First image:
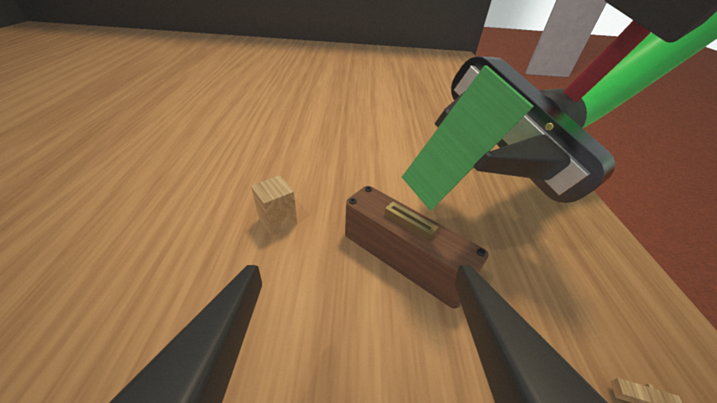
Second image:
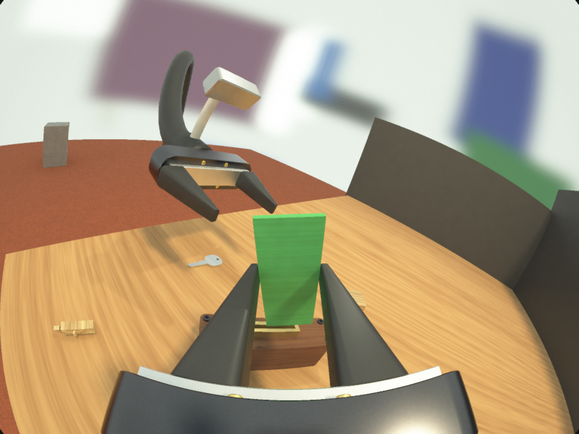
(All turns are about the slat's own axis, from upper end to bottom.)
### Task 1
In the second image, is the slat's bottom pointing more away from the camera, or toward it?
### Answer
away

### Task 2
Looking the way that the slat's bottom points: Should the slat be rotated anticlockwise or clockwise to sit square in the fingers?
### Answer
clockwise
